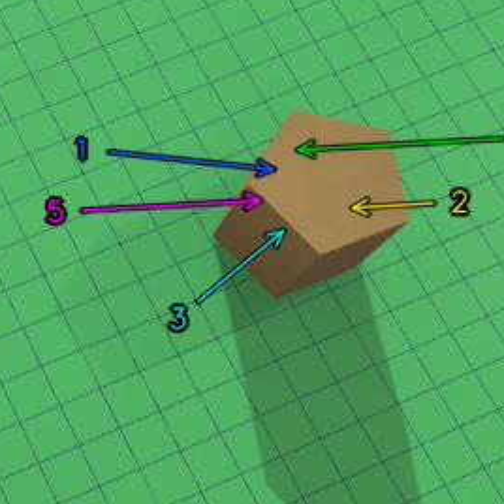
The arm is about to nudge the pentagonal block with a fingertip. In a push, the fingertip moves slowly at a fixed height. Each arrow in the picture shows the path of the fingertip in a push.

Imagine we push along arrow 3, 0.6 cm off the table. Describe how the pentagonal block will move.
It slides along with almost no turn.
